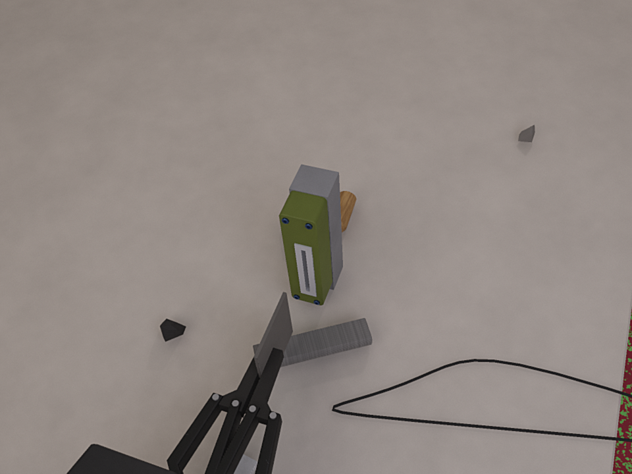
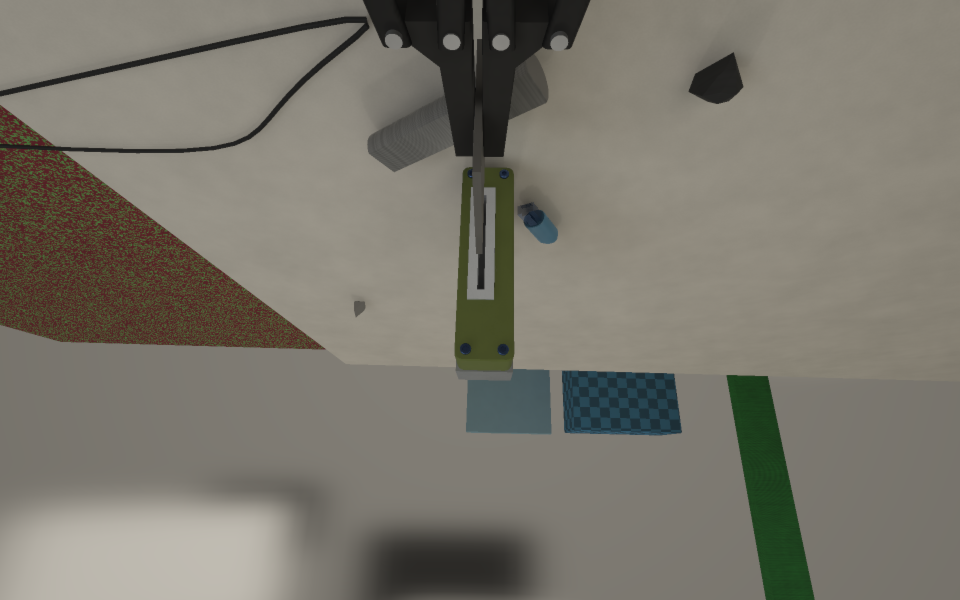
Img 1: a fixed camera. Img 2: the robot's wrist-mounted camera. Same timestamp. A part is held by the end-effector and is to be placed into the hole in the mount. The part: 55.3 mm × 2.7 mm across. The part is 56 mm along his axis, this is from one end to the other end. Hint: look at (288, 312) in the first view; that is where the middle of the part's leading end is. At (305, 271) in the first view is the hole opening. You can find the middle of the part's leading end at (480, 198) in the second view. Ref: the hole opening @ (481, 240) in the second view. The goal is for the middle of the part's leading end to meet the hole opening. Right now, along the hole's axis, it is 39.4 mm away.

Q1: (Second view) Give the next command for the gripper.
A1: It's lined up and straight, so guide it straight in.
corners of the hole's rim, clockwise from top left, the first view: (300, 249), (305, 251), (310, 291), (306, 290)
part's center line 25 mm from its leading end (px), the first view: (276, 339)
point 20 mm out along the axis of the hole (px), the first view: (297, 291)
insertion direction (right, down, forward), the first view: [0.34, -0.75, 0.57]
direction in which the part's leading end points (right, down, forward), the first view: [0.34, -0.75, 0.57]
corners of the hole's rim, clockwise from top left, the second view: (479, 194), (486, 195), (484, 289), (477, 289)
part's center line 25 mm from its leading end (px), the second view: (480, 162)
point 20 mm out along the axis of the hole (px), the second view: (481, 220)
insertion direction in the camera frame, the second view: [0.01, 0.35, 0.94]
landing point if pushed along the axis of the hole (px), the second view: (481, 240)
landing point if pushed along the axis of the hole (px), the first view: (305, 271)
